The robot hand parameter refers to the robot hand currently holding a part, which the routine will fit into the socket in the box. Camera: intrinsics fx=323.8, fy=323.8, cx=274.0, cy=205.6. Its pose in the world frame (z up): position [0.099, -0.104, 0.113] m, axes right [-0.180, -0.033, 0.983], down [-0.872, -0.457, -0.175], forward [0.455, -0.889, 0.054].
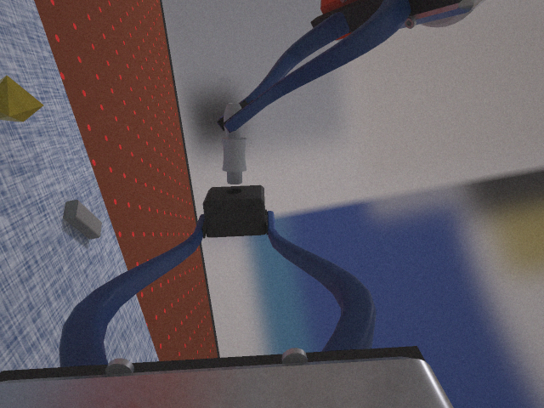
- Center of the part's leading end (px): [234, 182]
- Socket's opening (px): [233, 191]
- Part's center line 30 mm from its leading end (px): [233, 111]
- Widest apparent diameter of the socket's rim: 16 px
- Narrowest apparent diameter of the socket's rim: 5 px
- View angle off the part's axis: 76°
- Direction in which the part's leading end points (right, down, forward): [-0.03, 0.95, 0.31]
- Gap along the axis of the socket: 3 mm
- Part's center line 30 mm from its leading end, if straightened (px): [228, 112]
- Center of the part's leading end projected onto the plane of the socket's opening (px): [235, 189]
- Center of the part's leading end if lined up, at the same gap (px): [232, 184]
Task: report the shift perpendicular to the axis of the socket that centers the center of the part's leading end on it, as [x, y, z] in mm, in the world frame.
[-2.1, 1.9, -0.8]
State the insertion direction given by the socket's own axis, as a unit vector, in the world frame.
[-0.65, -0.76, -0.11]
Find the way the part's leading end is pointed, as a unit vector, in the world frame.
[-0.68, -0.71, -0.18]
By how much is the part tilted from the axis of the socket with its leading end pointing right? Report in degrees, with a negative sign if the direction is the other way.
-4
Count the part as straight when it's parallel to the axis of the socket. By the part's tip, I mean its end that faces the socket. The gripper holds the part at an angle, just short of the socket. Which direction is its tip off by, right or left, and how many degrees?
Left, 4 degrees
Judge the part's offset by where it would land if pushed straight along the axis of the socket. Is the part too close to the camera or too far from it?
Too far
